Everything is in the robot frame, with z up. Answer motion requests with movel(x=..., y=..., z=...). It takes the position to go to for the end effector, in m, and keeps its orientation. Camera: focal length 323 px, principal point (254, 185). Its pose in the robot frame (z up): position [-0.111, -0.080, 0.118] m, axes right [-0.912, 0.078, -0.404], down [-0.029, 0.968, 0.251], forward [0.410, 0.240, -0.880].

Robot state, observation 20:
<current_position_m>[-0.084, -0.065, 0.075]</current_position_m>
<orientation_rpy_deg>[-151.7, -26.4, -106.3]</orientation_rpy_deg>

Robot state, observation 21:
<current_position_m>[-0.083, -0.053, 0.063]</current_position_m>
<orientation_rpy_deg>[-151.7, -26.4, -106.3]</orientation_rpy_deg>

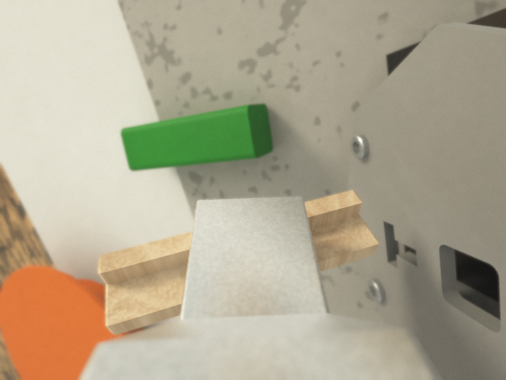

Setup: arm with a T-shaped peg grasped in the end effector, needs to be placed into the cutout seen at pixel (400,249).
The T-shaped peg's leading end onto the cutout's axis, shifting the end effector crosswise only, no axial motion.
movel(x=-0.080, y=-0.041, z=0.057)
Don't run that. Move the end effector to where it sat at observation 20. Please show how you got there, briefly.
Now at [-0.083, -0.053, 0.063]
Move by [-0.001, -0.012, 0.012]
x: -0.083 - 0.001 = -0.084
y: -0.053 - 0.012 = -0.065
z: 0.063 + 0.012 = 0.075
=> movel(x=-0.084, y=-0.065, z=0.075)
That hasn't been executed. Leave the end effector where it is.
movel(x=-0.083, y=-0.053, z=0.063)
